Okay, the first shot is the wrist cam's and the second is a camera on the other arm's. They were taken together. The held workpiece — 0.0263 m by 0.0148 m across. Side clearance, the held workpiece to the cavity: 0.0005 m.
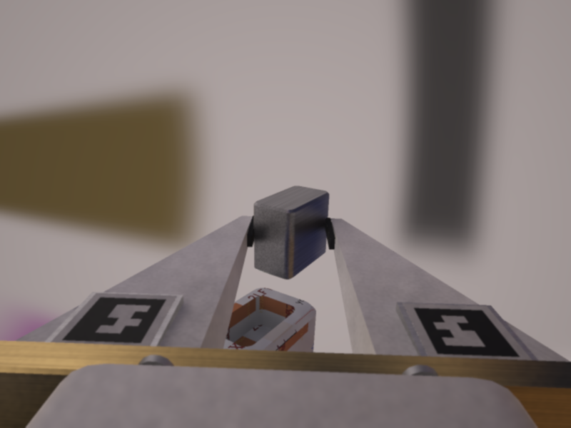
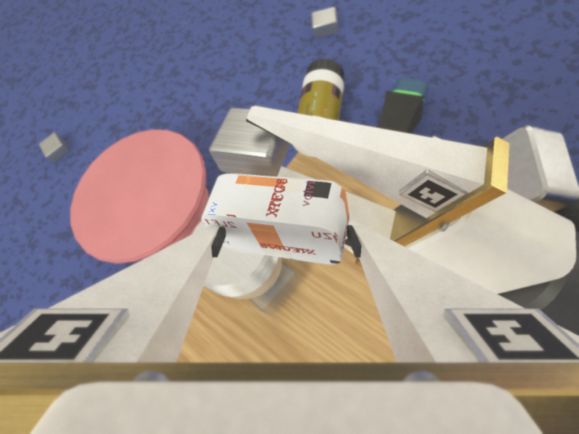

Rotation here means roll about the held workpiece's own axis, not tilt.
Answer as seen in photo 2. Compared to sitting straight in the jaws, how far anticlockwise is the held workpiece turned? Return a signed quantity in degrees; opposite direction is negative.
31
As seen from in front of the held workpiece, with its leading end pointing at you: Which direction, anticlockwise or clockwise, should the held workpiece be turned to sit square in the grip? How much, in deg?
31° clockwise
